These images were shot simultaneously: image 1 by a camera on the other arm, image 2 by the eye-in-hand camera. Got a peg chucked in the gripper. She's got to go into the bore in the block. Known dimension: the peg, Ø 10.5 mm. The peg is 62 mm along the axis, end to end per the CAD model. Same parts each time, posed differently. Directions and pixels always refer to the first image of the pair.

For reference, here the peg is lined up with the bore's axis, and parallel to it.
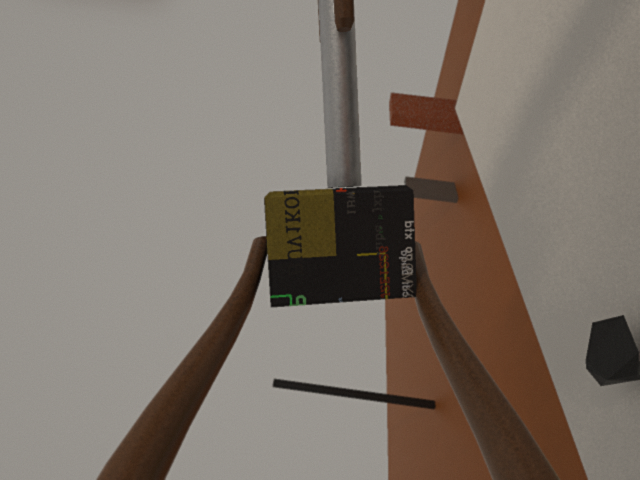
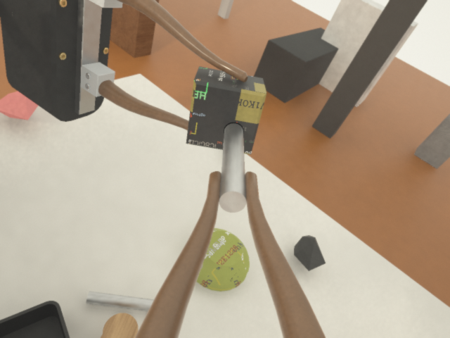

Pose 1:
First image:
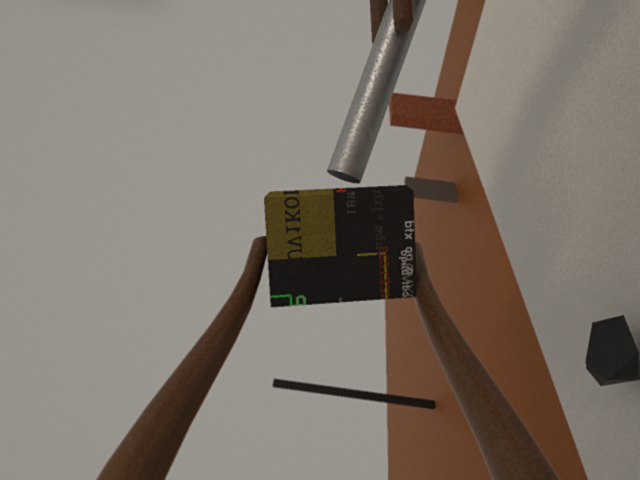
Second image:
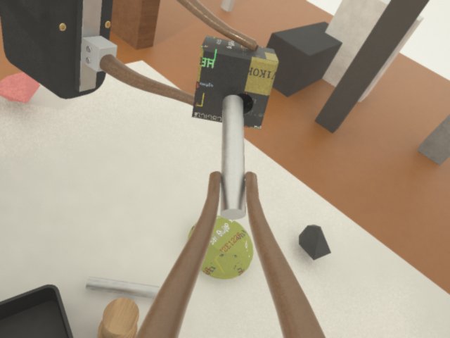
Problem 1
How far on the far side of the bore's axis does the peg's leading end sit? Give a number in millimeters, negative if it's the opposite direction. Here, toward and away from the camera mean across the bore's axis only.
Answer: -5.5

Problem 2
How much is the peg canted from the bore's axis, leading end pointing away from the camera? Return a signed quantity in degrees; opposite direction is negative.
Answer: -9.9
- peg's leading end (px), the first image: (343, 176)
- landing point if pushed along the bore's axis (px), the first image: (344, 189)
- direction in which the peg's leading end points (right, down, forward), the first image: [-0.34, 0.94, -0.05]
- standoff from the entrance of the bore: 3.6 mm

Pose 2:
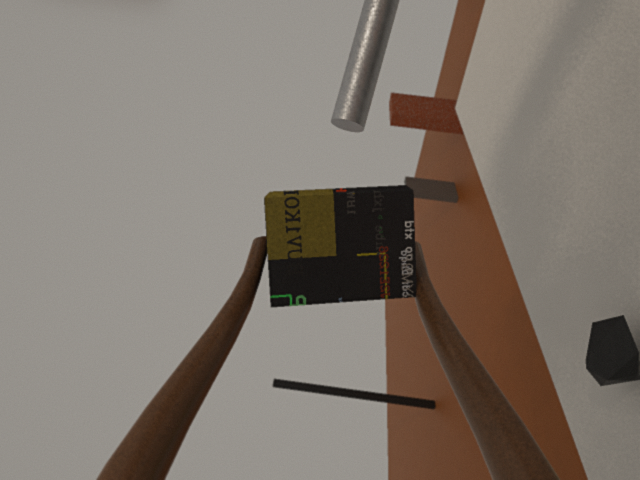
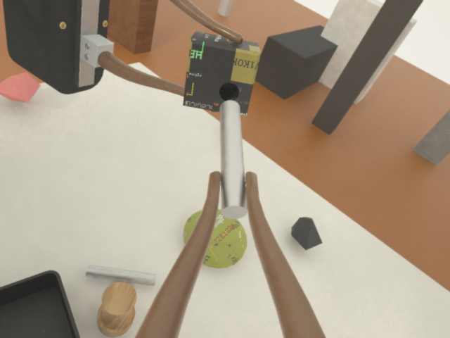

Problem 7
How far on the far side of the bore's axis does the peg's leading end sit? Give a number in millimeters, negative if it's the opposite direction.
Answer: 1.4

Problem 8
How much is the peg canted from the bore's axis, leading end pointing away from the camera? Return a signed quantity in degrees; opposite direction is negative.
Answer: -9.4
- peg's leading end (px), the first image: (347, 125)
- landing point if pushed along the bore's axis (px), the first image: (350, 189)
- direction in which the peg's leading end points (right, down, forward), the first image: [-0.27, 0.96, -0.05]
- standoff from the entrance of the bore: 19.4 mm

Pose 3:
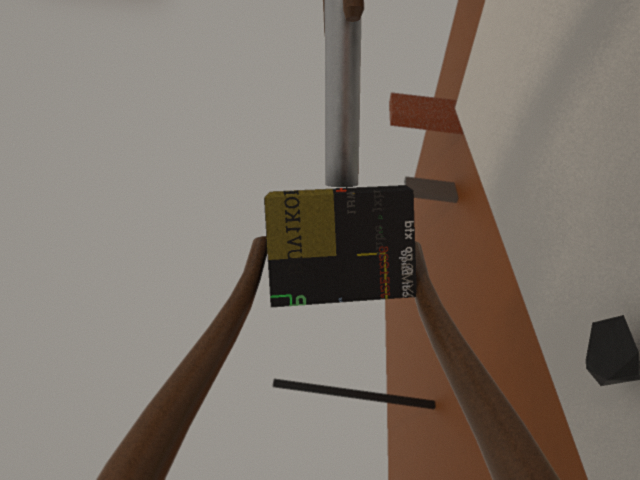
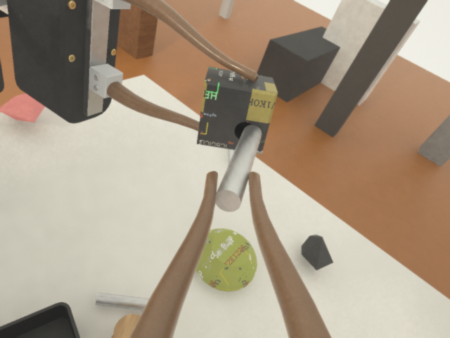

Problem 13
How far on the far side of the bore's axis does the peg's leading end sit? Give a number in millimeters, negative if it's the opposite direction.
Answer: 4.2

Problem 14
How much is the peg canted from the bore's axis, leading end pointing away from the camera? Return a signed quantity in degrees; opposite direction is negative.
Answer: 11.0
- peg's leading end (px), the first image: (341, 184)
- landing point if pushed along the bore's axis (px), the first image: (342, 190)
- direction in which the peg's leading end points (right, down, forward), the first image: [0.01, 0.96, 0.28]
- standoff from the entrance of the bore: 1.7 mm
